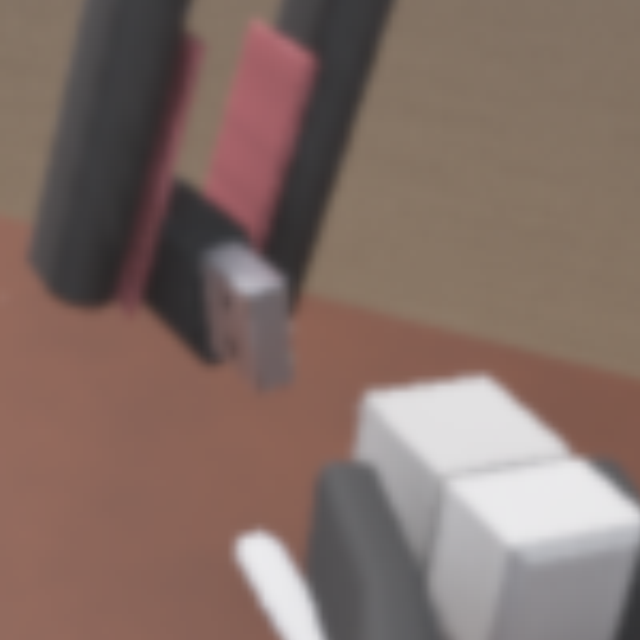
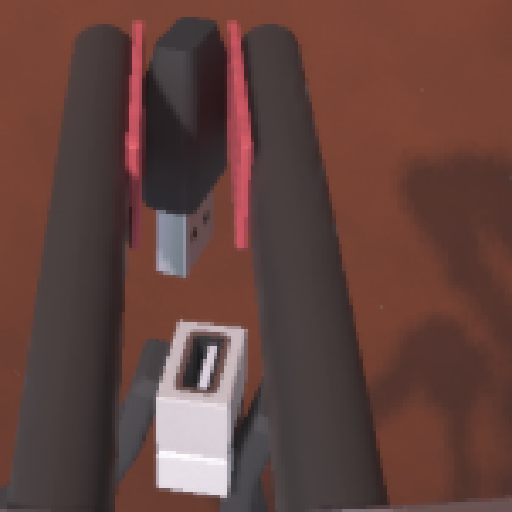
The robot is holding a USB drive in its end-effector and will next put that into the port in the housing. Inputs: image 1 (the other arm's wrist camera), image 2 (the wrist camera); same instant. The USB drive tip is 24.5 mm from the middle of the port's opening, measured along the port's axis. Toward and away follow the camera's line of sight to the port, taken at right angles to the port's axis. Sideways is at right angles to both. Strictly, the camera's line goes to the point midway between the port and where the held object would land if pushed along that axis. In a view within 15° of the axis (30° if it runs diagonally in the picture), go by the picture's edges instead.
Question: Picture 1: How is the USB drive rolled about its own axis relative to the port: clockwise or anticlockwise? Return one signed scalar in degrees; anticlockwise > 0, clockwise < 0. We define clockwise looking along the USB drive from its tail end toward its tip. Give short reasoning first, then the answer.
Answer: Across its tip, its midline runs from (251, 345) to (291, 332)
Matched to the port, that would run from (251, 341) to (291, 336)
So it's rolled about 10° clockwise
Answer: -10
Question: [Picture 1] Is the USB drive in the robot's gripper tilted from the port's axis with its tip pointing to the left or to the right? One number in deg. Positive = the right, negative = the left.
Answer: +3
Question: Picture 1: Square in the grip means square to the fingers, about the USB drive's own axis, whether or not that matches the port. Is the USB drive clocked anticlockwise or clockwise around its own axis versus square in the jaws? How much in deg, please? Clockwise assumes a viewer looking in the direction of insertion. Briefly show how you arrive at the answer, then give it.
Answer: Across its tip, its midline runs from (251, 345) to (291, 332)
Square in the fingers, that would run from (252, 337) to (291, 340)
So it's rolled about 22° clockwise
Answer: 22° clockwise
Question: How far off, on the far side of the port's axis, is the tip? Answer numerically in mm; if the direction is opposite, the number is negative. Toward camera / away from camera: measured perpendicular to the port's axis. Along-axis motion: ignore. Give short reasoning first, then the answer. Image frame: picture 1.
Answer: Picture 1: tip at (271, 339), port at (406, 478)
Picture 2: tip at (185, 253), port at (202, 361)
Let g be the gap along the axis, d the offset away from picture 1's camera, and s the offset to the right in picture 1
s ≈ -0.3 mm
In picture 1 it looks 19.5 mm out along the axis: 0.71 g - 0.71 d = 19.5
In picture 2 it looks 16.3 mm out along the axis: 0.71 g + 0.43 d - 0.56 s = 16.3
Solving: g = 24.5 mm, d = -3.0 mm
Answer: -3.0
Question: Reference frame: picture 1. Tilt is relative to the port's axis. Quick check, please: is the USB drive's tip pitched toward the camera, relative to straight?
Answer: Yes
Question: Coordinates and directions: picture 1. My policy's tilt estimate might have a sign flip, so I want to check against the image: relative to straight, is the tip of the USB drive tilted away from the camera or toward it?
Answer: The tip is tilted toward the camera.
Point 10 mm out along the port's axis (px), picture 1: (355, 423)
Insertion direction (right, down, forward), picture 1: [0.30, 0.51, -0.81]
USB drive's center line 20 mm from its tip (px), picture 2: (186, 138)
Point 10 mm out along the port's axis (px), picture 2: (203, 317)
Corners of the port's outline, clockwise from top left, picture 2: (195, 334), (223, 338), (211, 389), (180, 385)
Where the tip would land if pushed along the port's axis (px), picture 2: (186, 368)
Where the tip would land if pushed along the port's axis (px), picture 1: (387, 462)
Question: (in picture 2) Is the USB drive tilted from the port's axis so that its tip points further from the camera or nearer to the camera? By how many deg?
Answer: 4° nearer
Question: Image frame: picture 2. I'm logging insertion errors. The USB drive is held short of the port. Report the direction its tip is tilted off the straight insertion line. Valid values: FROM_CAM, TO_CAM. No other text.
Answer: TO_CAM
